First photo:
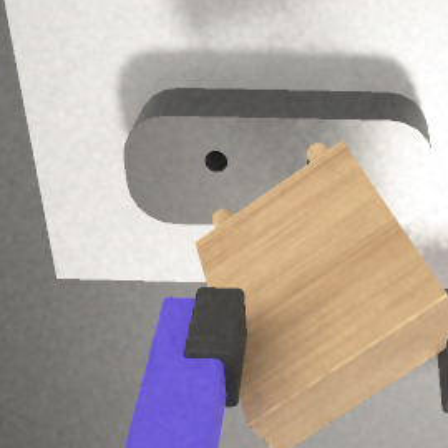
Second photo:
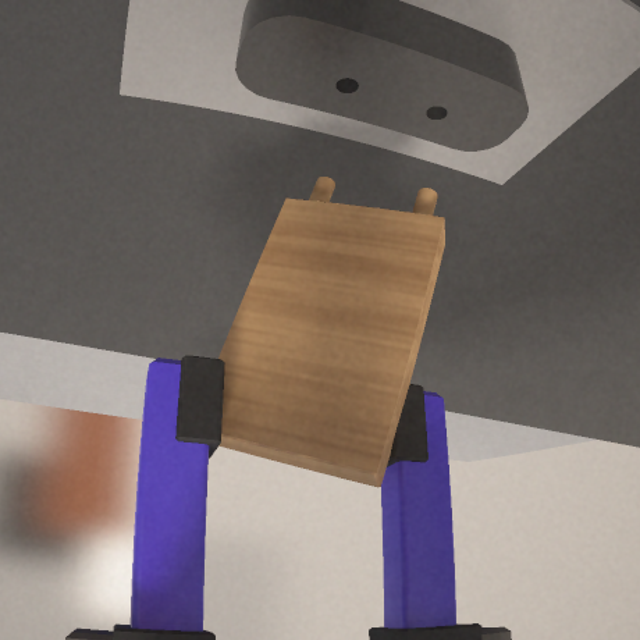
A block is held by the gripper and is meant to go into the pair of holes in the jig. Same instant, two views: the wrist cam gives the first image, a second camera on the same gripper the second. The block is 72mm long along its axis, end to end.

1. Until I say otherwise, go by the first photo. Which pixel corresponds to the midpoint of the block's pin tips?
(269, 185)
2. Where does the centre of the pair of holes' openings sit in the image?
(267, 162)
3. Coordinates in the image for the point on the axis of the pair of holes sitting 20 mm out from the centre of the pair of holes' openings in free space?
(260, 198)
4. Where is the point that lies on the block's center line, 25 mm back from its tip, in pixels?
(294, 238)
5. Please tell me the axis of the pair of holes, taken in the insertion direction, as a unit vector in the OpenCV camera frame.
[0.04, -0.57, 0.82]
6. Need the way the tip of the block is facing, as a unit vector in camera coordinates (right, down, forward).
[-0.25, -0.56, 0.79]
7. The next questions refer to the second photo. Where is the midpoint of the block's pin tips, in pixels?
(376, 186)
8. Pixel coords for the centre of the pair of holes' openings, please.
(393, 99)
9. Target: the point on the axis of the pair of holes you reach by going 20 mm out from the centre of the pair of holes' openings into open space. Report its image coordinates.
(396, 156)
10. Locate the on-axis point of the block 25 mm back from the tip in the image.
(350, 264)
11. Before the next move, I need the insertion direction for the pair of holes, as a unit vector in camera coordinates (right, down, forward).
[0.04, -0.97, 0.24]
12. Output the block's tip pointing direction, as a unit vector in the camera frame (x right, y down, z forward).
[0.31, -0.90, 0.32]
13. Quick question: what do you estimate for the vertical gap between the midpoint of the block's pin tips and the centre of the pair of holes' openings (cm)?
2.61 cm
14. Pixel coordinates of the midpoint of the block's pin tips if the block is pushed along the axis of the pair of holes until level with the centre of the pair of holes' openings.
(374, 110)
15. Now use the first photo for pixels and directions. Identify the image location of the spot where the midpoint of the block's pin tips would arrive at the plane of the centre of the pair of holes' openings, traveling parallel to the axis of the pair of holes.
(277, 139)
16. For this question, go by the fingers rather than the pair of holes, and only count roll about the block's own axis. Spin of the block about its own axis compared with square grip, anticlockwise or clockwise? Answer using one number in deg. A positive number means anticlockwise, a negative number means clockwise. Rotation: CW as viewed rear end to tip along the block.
31.7
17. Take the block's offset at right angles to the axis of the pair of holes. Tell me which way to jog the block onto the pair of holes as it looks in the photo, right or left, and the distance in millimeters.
Left, 1.4 millimeters
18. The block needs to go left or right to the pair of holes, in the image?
Left
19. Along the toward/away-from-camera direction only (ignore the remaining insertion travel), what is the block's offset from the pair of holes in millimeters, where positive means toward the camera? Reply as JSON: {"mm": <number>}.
{"mm": 6.9}
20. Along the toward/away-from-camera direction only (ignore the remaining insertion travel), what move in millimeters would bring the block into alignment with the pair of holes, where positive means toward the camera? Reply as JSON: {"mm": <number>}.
{"mm": -6.9}
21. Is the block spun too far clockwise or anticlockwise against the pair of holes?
anticlockwise
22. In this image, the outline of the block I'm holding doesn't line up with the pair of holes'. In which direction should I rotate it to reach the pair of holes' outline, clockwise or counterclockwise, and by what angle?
Clockwise, 31.8°.
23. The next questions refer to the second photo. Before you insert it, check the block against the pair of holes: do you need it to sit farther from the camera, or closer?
Closer
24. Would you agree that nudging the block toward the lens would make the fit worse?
No
